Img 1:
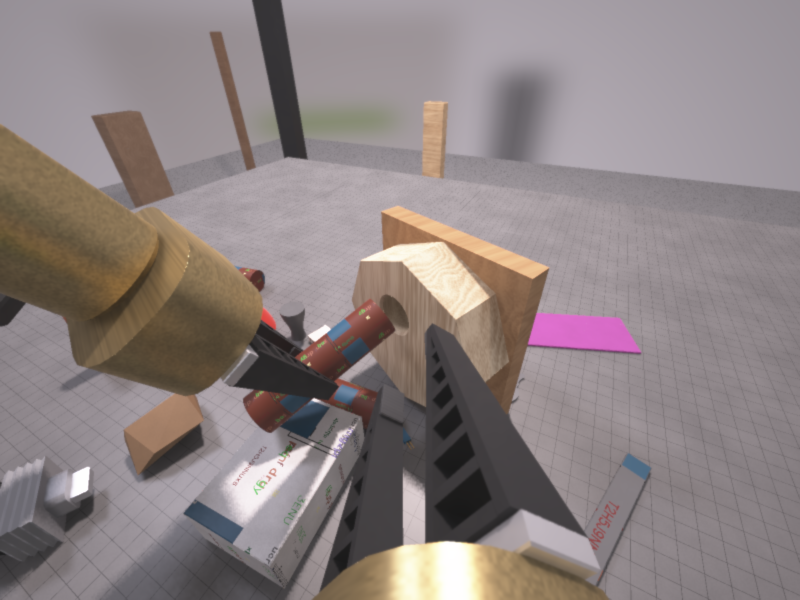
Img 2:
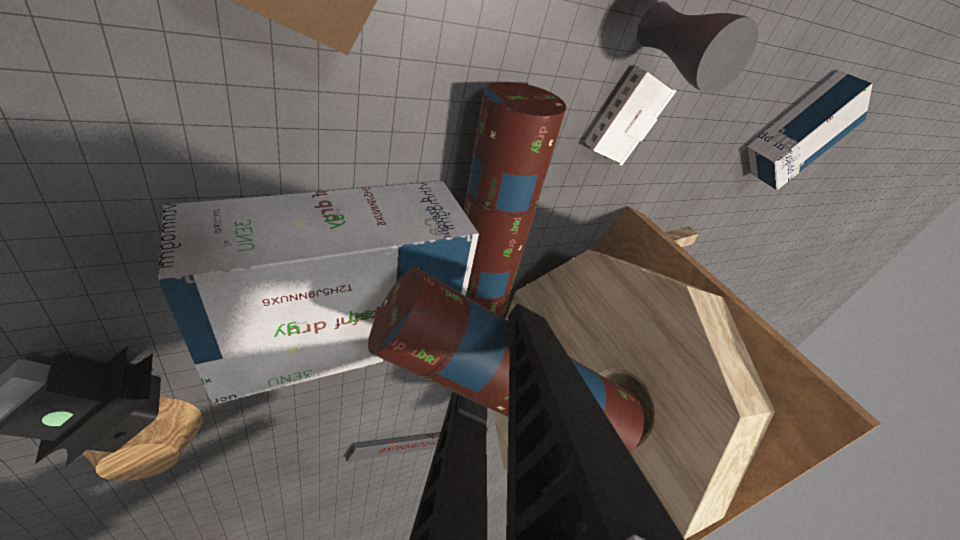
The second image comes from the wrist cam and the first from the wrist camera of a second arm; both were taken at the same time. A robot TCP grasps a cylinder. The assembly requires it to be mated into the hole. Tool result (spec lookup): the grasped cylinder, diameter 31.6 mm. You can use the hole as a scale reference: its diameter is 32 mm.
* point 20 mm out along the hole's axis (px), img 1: (373, 326)
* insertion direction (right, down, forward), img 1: [0.75, -0.40, 0.53]
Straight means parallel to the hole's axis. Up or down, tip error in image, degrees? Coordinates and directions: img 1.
Up 10°
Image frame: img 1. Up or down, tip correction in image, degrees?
Down 10°
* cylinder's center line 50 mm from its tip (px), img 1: (329, 357)
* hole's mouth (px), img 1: (393, 315)
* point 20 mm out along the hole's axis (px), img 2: (592, 410)
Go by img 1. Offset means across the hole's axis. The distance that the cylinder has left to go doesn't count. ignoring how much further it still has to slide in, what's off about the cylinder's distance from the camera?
it's too close
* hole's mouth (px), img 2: (617, 408)
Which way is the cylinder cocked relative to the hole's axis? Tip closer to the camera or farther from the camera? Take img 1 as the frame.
closer
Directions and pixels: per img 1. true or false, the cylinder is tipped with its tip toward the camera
true
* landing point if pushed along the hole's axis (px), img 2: (626, 422)
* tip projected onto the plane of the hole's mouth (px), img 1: (393, 308)
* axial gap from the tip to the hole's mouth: 12 mm
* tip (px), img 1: (382, 314)
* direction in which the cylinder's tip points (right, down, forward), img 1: [0.77, -0.62, 0.19]
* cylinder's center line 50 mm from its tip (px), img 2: (529, 380)
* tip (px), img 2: (612, 423)
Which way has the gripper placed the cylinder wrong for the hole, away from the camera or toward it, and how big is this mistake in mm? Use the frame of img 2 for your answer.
Toward the camera, 3 mm.
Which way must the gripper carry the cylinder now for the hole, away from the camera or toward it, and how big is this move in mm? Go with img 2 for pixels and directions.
Away from the camera, 3 mm.
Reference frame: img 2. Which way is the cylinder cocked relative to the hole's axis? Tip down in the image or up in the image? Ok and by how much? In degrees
down, 23 degrees
